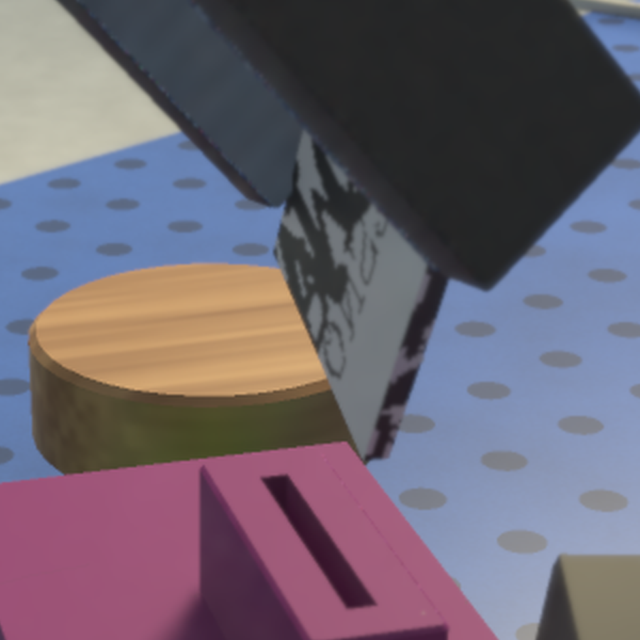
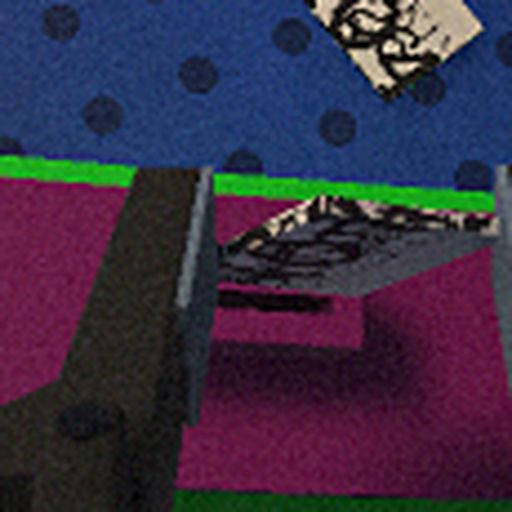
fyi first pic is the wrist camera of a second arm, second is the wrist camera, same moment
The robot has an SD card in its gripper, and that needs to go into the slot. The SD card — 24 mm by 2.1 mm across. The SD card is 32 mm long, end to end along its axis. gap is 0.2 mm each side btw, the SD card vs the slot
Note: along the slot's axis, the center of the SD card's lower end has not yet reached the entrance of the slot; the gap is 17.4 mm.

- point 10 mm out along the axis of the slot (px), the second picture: [253, 288]
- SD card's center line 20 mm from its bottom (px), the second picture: [360, 242]
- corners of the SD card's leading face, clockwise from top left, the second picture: [187, 261], [356, 281], [357, 297], [187, 278]
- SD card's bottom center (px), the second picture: [274, 280]
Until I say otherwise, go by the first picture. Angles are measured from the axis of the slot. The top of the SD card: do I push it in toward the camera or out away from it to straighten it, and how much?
Out away from the camera, 18 degrees
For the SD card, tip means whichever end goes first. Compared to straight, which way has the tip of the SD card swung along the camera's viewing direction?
Away from the camera
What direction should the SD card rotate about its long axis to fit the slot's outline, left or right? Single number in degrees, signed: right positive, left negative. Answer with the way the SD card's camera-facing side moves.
-2
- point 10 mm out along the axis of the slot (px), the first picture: [319, 429]
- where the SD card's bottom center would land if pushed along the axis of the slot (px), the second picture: [256, 301]
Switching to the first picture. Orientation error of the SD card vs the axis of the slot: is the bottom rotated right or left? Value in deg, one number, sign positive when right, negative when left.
-11
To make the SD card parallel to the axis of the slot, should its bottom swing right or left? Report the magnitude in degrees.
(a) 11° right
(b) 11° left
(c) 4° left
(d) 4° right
a
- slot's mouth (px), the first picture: [315, 537]
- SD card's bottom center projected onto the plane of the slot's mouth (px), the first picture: [320, 547]
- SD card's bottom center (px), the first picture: [327, 353]
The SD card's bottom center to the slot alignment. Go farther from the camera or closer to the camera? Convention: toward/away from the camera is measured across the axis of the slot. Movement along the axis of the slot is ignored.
farther
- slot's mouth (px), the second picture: [243, 300]
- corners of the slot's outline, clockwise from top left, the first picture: [259, 477], [287, 474], [378, 605], [347, 609]
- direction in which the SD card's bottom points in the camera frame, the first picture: [-0.13, 0.62, 0.77]
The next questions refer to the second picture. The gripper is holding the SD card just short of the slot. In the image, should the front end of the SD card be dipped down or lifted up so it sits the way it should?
up
